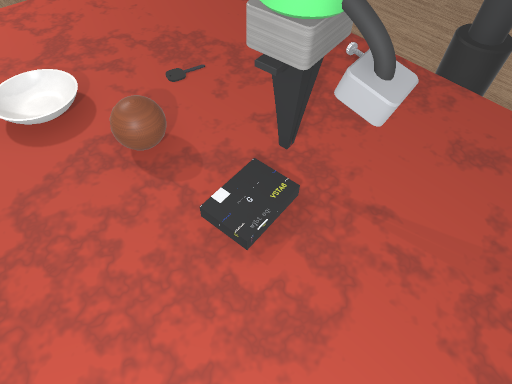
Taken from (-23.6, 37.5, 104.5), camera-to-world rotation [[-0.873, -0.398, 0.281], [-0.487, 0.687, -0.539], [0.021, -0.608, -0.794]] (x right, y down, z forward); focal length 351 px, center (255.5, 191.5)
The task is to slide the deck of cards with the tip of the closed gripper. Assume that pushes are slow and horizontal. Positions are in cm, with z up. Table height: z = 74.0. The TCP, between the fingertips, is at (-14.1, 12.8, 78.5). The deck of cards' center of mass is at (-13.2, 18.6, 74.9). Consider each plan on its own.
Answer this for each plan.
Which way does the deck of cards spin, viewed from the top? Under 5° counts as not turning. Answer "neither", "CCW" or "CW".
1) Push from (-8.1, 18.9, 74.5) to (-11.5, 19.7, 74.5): CCW
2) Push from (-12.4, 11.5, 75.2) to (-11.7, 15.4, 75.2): CCW
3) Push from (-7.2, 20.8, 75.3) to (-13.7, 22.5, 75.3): CCW
